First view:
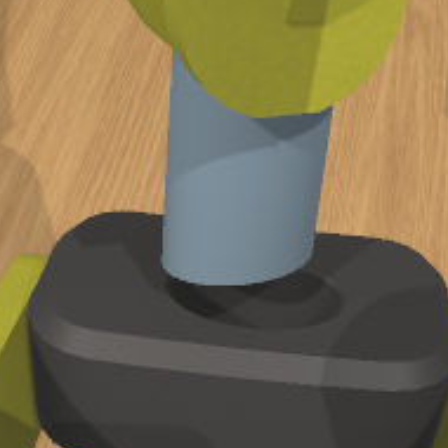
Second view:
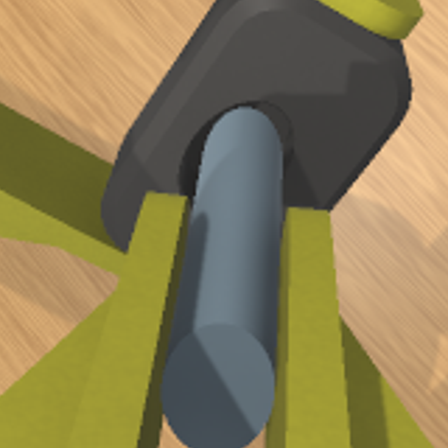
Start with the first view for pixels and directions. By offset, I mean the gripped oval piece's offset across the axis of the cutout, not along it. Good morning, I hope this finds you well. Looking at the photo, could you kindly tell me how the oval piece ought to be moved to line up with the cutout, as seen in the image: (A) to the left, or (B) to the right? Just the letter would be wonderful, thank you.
B

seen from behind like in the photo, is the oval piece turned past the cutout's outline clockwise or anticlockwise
anticlockwise
